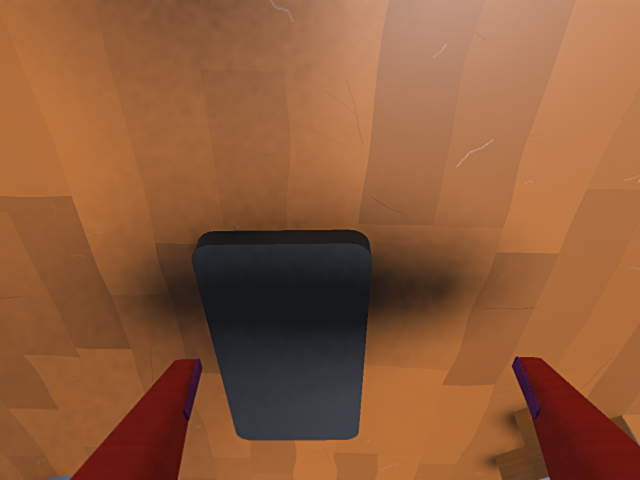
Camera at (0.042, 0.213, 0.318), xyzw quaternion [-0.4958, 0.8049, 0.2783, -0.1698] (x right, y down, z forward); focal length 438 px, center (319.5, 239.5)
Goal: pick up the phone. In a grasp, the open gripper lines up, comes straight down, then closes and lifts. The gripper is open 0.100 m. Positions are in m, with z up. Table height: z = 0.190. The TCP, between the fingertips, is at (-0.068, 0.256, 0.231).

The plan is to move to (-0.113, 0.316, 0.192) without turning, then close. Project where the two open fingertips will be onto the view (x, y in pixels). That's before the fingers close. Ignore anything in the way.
(172, 380) and (377, 379)

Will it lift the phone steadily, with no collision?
Yes
